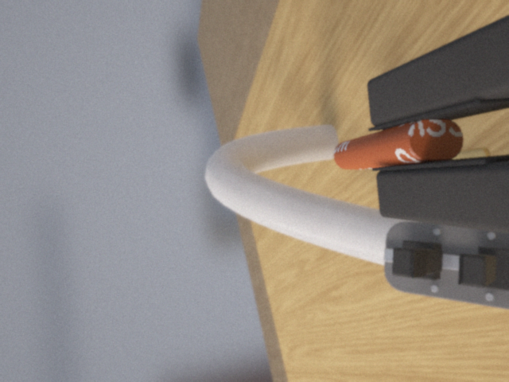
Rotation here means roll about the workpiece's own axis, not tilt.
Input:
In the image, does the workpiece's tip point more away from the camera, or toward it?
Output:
Away
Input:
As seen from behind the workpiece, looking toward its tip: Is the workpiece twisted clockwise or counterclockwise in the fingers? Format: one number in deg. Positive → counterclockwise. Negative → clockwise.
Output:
-5
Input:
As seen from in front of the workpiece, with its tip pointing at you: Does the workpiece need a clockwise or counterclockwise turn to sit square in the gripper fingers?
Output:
Clockwise
